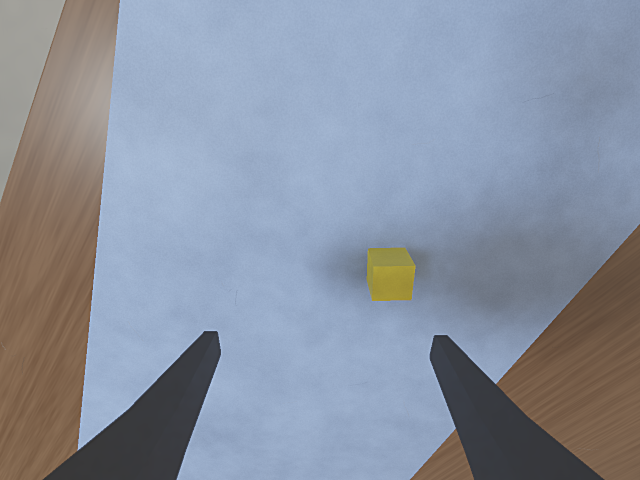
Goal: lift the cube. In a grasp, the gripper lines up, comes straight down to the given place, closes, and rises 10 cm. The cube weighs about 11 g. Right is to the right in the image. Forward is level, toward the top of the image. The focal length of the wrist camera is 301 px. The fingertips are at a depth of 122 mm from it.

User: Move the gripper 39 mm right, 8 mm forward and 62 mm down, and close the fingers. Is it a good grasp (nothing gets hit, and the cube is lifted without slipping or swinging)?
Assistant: Yes

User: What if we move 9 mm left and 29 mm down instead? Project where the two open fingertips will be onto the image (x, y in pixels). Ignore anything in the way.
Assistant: [219, 299] and [393, 302]

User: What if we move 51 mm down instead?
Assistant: [247, 276] and [401, 279]
